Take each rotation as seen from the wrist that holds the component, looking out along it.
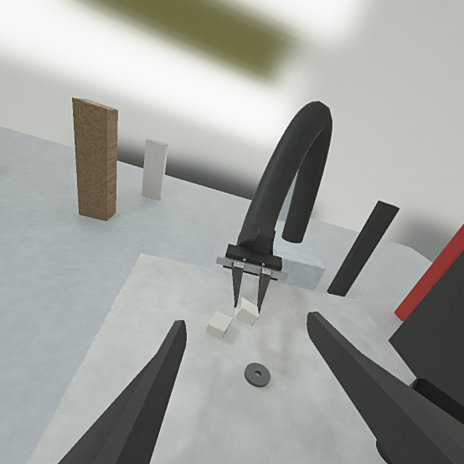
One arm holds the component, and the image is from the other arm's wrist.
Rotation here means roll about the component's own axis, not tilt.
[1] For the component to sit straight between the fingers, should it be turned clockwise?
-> yes

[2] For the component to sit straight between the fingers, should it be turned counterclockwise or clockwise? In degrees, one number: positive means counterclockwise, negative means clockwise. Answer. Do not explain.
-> -19
